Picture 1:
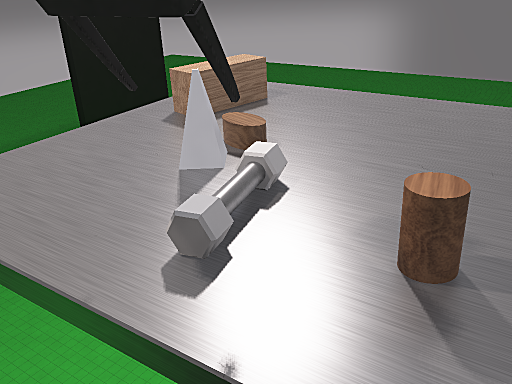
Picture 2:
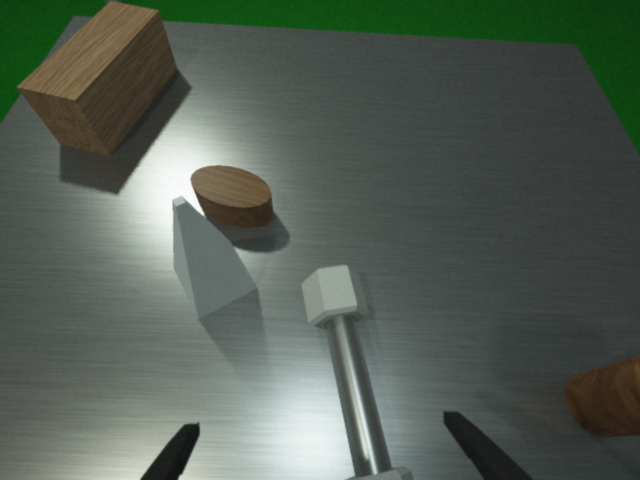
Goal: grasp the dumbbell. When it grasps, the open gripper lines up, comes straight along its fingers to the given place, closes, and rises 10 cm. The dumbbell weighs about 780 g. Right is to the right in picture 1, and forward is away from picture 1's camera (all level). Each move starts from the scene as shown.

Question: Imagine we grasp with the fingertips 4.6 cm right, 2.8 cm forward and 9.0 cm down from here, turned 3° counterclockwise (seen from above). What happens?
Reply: It slips out of the fingers as they lift.

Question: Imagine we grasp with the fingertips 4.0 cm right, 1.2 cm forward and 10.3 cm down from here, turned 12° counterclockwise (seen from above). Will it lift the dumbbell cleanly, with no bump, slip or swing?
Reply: Yes

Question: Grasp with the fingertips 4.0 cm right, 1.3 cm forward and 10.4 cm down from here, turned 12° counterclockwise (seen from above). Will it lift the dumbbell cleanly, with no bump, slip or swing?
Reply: Yes.

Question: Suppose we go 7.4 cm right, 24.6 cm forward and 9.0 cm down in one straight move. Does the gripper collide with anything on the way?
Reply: Yes.

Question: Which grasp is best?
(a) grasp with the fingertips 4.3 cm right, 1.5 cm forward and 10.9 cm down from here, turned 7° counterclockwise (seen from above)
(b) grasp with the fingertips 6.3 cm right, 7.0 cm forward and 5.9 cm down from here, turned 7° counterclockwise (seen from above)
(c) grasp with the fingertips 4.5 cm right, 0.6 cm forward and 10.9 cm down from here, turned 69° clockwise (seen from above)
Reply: (a)

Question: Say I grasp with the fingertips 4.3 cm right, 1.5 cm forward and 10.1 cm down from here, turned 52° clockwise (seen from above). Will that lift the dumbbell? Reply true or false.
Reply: false
